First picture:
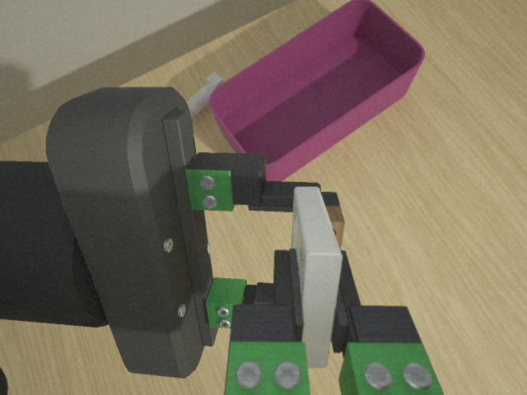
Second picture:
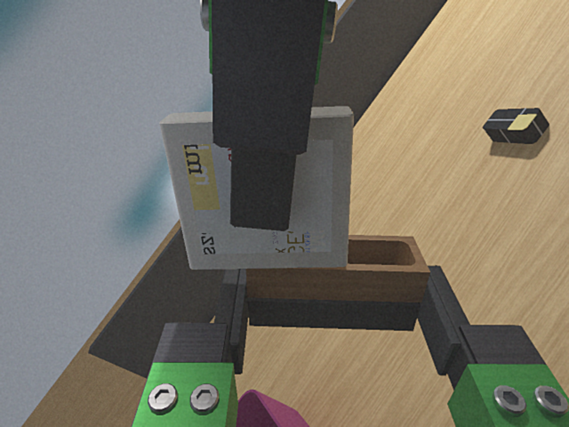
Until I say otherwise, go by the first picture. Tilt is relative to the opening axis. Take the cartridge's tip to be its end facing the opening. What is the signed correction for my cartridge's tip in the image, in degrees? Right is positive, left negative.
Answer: 3°
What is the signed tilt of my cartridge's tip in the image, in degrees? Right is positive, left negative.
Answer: -3°
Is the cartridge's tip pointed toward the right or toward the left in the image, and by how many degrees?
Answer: Toward the left, 3°
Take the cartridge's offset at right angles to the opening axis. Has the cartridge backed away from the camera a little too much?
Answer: No
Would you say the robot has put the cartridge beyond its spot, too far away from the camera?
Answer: No
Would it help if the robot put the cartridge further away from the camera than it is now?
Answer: Yes
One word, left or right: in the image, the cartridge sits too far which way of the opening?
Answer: left
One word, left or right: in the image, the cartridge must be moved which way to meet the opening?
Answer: right
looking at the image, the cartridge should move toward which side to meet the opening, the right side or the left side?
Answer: the right side
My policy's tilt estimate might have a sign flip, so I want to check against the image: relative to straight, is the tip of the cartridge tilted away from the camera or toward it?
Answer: The tip is tilted away from the camera.
